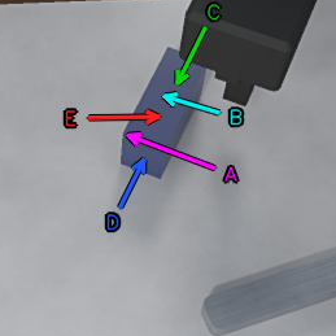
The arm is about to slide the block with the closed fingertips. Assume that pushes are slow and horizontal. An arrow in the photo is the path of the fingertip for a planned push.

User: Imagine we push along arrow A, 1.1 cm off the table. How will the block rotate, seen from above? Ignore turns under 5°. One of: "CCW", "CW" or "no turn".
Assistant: CW
